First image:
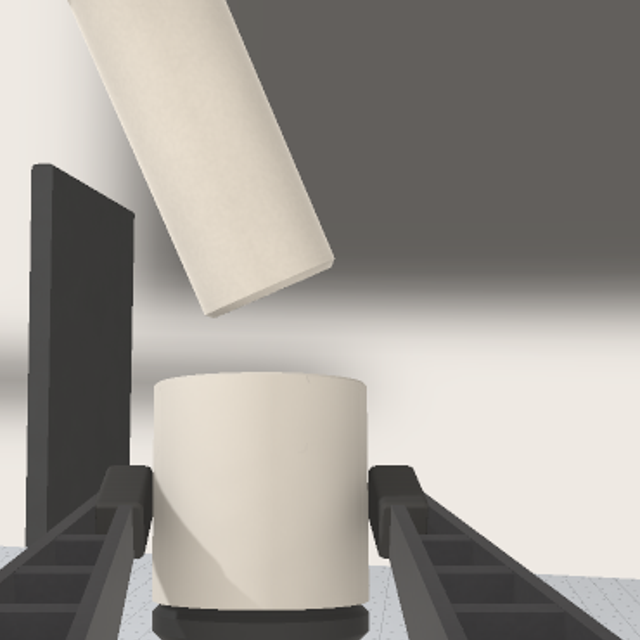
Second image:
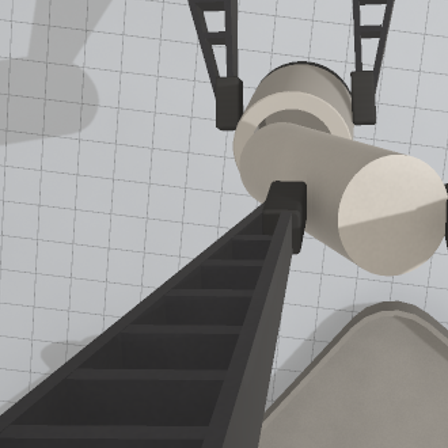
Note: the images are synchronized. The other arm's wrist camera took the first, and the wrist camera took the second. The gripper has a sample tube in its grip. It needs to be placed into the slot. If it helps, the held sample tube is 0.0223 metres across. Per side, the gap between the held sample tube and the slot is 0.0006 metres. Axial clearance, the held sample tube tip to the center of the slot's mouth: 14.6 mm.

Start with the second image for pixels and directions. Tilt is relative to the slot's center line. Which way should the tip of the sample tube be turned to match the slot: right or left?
Right
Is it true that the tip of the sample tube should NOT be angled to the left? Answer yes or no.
yes
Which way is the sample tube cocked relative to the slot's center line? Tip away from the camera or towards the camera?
Away
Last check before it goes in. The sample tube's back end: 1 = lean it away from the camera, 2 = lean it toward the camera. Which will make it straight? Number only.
1
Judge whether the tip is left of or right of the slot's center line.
Left
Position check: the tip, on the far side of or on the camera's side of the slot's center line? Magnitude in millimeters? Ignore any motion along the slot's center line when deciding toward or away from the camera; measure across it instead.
Camera's side, 0.3 mm
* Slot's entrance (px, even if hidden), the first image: (260, 385)
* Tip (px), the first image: (272, 293)
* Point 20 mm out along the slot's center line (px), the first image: (260, 261)
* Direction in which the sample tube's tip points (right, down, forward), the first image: [0.40, 0.91, 0.09]
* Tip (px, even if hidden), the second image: (280, 164)
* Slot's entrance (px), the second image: (292, 149)
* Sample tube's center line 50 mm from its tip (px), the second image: (350, 195)
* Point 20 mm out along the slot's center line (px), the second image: (285, 174)
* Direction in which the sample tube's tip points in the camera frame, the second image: [-0.41, -0.08, 0.91]
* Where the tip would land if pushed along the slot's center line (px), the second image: (285, 146)
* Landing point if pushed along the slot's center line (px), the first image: (272, 384)
